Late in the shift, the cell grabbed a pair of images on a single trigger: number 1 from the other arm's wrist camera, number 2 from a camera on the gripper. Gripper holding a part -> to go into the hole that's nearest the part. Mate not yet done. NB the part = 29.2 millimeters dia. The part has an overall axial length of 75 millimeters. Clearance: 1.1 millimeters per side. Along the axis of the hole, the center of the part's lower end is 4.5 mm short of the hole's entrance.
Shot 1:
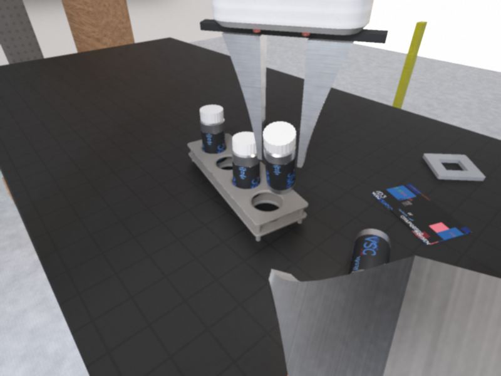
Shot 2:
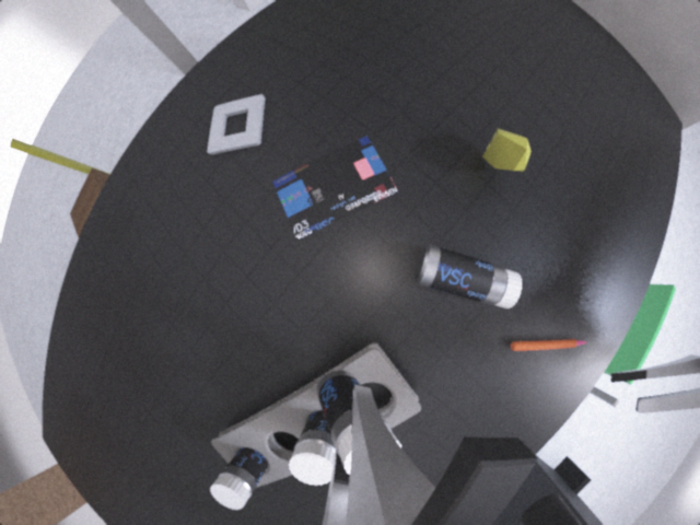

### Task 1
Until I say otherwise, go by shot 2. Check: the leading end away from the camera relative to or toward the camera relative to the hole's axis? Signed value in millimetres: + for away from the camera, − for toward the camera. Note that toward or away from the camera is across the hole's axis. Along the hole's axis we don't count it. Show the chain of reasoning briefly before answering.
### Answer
Shot 2: leading end at (337, 387), hole at (371, 402)
Shot 1: leading end at (281, 183), hole at (266, 200)
Let g be the gap along the axis, d the offset away from shot 2's camera, and s the offset to the right in shot 2
s ≈ -25.2 mm
In shot 2 it looks -9.4 mm out along the axis: 0.47 g + 0.88 d + 0.12 s = -9.4
In shot 1 it looks 18.0 mm out along the axis: 0.78 g + 0.11 d - 0.61 s = 18.0
Solving: g = 4.7 mm, d = -9.8 mm
So: -9.8
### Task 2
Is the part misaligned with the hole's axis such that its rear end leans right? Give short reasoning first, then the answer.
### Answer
Leading end at (337, 387)
30 mm back along its center line: (348, 410)
If it were straight, that would be at (330, 408)
The difference has a component of 17.9 px right
At about 1.71 px/mm, that's 17.9 / 1.71 = 10.5 mm
Its rear end leans asin(10.5 / 30) = 20° that way, so its leading end points left
So: Yes
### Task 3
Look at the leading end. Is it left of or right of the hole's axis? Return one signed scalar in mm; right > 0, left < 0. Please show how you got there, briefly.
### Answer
Leading end at (337, 387), hole at (371, 402)
Gap along the axis ≈ 4.5 mm
Pushed straight in, it lands at (338, 385)
Its miss has a component of 35.9 px left
Scale that way ≈ 1.42 px/mm
Offset = 35.9 / 1.42 = 25.3 mm
So: -25.3
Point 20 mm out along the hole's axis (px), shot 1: (267, 184)
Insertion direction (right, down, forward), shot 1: [0.01, 0.79, 0.61]
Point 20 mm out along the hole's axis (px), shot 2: (371, 416)
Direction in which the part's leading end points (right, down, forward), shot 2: [-0.26, -0.04, 0.97]
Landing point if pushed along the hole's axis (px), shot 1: (280, 187)
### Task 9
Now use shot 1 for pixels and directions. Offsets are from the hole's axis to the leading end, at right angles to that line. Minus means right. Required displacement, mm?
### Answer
13.3 mm
